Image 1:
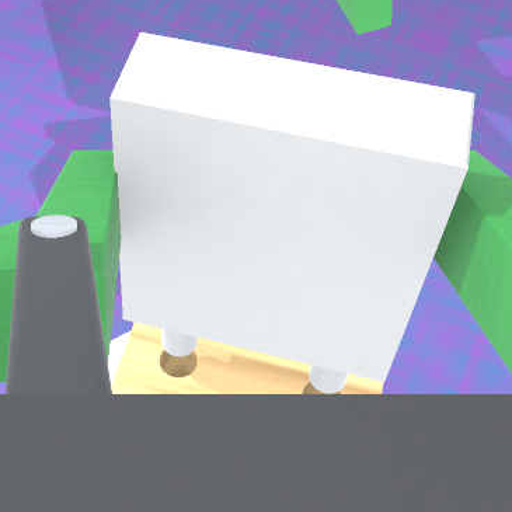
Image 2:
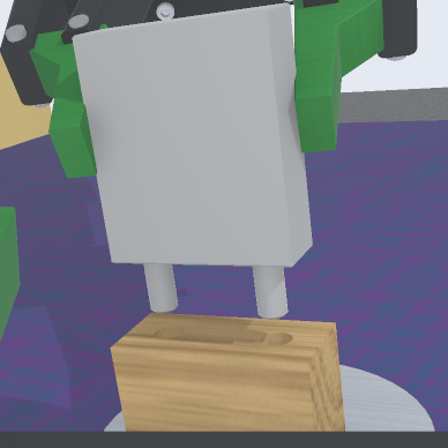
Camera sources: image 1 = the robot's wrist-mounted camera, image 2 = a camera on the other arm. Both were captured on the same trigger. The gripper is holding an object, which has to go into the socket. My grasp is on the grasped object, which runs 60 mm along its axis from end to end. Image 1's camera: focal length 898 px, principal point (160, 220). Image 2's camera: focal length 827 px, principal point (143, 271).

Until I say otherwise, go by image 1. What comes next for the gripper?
It's lined up and straight, so slide it straight in.

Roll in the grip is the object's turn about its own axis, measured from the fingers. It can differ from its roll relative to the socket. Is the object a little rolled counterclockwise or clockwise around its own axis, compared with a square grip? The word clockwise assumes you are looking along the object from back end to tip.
Clockwise
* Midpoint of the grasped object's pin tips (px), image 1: (252, 360)
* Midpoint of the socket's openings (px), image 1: (249, 378)
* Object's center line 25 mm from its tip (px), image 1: (265, 271)
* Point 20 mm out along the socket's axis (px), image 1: (259, 312)
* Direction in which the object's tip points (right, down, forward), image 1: [0.00, 0.63, 0.77]
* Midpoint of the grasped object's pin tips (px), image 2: (217, 311)
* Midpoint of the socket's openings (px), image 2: (220, 335)
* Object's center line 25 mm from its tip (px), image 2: (201, 197)
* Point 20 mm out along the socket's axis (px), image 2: (208, 246)
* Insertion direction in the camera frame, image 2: [0.16, 0.93, 0.32]
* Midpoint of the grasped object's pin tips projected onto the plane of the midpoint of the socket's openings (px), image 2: (220, 335)
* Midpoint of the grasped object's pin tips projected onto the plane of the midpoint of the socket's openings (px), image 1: (249, 377)
